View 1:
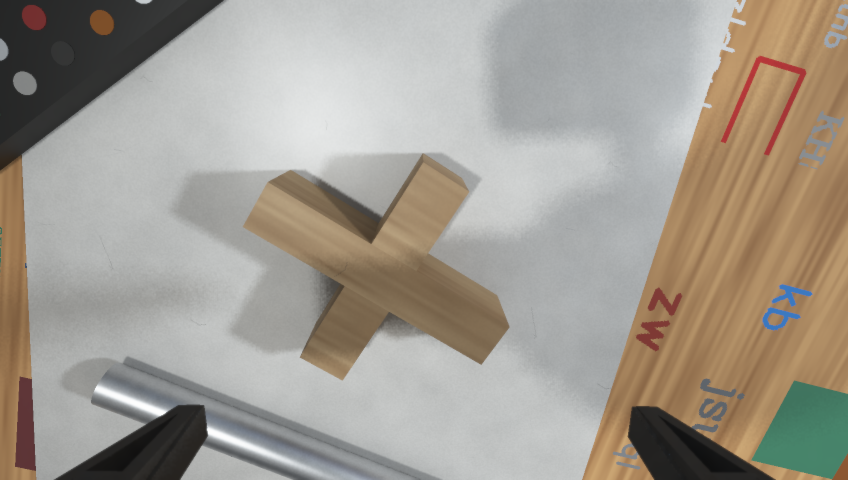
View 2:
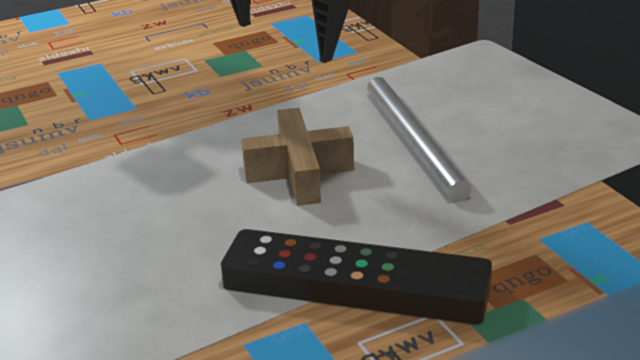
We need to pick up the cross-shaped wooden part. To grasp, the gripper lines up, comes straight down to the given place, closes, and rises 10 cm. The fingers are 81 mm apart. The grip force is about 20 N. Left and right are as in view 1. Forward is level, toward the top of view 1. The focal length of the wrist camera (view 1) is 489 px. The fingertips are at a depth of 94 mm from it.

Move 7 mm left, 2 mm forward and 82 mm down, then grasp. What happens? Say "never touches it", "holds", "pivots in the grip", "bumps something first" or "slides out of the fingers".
holds
